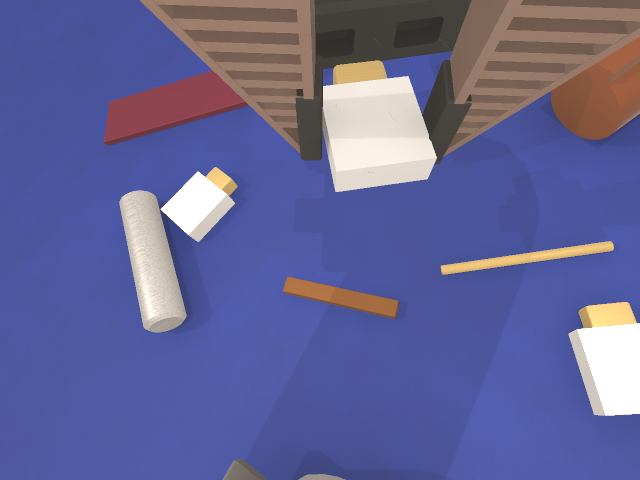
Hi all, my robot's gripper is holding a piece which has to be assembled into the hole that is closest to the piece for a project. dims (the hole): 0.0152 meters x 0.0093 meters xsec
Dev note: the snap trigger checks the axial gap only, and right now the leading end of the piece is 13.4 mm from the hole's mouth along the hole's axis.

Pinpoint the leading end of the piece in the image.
(356, 74)
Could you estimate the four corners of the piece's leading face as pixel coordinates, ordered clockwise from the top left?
(334, 65), (381, 60), (378, 82), (333, 88)
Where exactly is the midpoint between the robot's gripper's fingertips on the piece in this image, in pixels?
(370, 144)
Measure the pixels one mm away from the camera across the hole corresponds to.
2.7
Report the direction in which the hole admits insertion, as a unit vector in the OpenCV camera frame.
[-0.20, -0.89, 0.42]
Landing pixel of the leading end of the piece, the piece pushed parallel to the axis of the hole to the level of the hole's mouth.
(347, 43)
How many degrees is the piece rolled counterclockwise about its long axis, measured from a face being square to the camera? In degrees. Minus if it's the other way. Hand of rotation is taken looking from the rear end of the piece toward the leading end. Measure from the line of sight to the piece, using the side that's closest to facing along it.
-16
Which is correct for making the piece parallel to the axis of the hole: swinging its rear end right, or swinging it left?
Right
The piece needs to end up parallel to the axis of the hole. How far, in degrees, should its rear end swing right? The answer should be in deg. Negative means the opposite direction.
2
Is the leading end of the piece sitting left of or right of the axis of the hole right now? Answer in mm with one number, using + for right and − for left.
5.0
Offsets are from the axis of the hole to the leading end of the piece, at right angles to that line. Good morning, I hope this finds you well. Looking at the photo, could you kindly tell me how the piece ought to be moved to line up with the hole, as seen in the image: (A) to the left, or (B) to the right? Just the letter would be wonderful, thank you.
A
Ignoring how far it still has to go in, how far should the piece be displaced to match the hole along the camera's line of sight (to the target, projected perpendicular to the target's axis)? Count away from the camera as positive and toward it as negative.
-1.8 mm
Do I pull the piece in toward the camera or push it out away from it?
Pull it in toward the camera, 1.8 mm.
